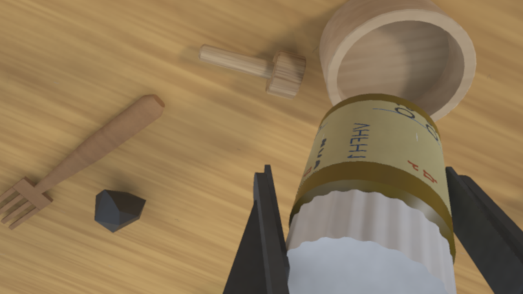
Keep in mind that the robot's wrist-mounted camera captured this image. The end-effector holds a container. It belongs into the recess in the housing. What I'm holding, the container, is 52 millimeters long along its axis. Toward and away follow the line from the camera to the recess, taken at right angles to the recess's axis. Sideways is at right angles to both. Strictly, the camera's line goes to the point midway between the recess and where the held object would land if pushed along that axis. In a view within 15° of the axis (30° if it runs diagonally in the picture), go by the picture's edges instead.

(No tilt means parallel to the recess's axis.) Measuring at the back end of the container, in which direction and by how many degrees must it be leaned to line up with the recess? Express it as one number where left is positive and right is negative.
-12°

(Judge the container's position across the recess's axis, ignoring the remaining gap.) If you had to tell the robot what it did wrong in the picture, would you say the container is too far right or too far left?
I'd say it's too far left.

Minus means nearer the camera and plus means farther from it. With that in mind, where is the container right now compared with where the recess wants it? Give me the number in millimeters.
+5.0 mm

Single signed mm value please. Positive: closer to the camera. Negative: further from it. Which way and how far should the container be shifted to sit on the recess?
5.0
